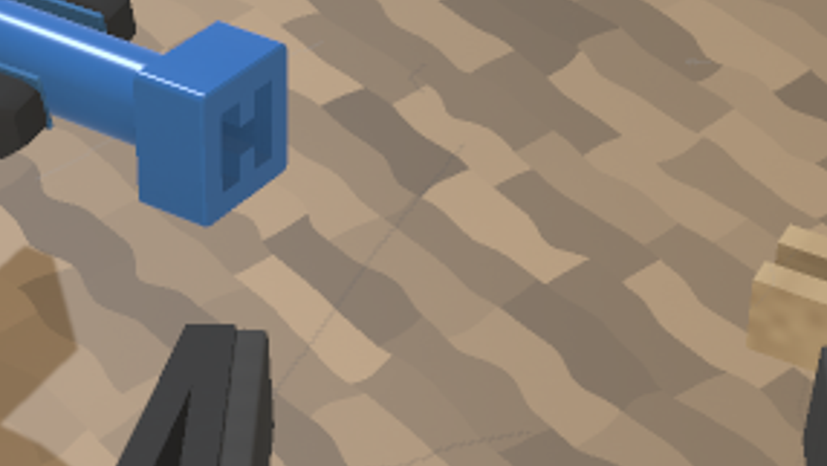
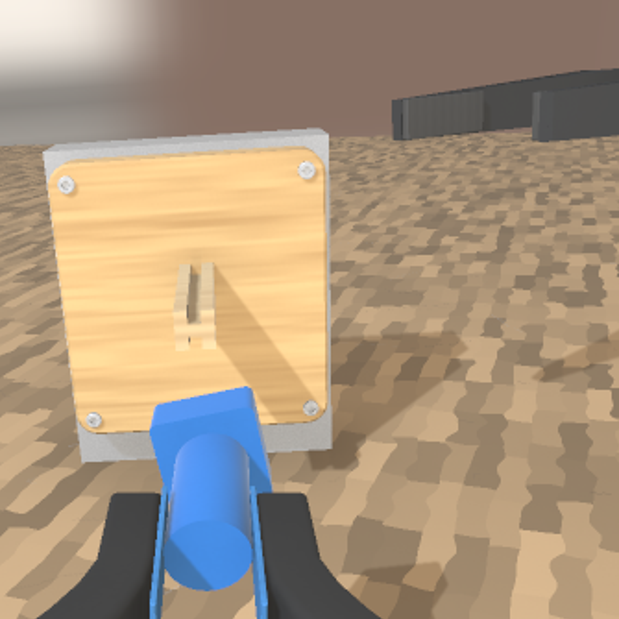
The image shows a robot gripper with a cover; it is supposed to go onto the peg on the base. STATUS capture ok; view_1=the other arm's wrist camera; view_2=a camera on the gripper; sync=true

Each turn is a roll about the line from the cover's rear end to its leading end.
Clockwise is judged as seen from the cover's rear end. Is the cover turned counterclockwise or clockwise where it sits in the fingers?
counterclockwise
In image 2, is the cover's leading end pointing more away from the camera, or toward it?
away
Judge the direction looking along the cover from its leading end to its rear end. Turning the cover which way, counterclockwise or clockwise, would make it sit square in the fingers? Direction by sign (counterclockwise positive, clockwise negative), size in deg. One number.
13
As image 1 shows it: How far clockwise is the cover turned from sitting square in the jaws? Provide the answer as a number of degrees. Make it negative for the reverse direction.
13
